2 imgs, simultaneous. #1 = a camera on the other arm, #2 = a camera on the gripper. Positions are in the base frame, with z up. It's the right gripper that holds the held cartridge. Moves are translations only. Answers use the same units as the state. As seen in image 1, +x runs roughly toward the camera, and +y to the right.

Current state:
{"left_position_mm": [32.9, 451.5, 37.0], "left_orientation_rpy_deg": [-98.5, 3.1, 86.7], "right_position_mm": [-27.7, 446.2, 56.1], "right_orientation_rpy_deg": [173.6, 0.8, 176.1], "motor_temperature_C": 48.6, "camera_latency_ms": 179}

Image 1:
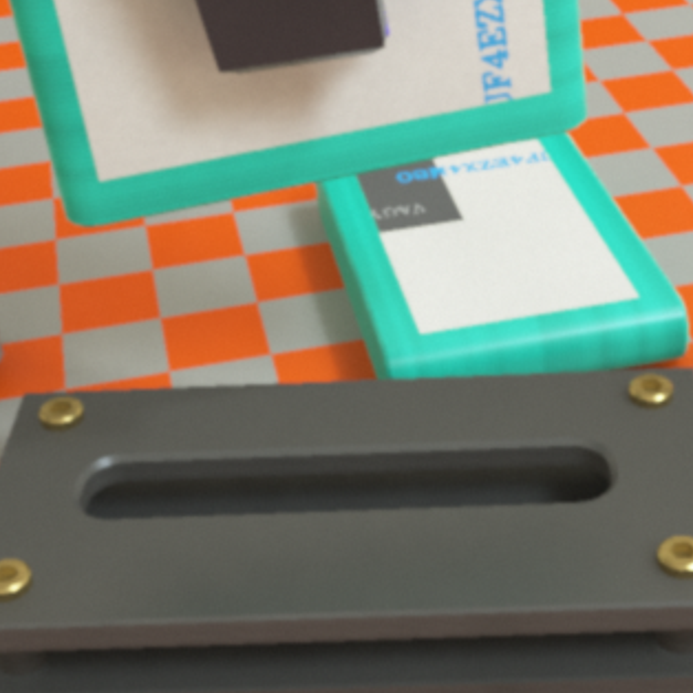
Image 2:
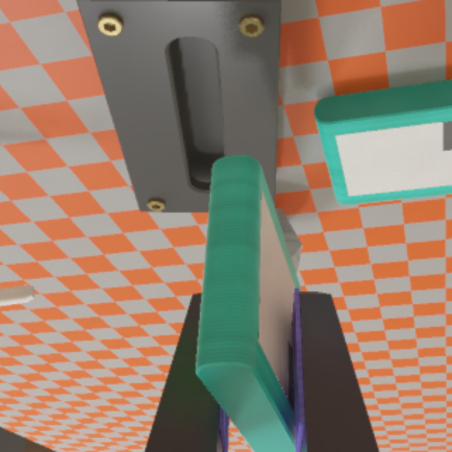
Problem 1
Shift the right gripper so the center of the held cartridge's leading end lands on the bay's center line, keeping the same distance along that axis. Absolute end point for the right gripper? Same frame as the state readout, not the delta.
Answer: [-13.1, 445.2, 56.1]
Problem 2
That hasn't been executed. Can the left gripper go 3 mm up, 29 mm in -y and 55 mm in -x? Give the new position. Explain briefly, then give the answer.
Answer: Now at [32.9, 451.5, 37.0]
Move by [-55.0, -29.0, 3.0]
x: 32.9 - 55.0 = -22.1
y: 451.5 - 29.0 = 422.5
z: 37.0 + 3.0 = 40.0
Final answer: [-22.1, 422.5, 40.0]
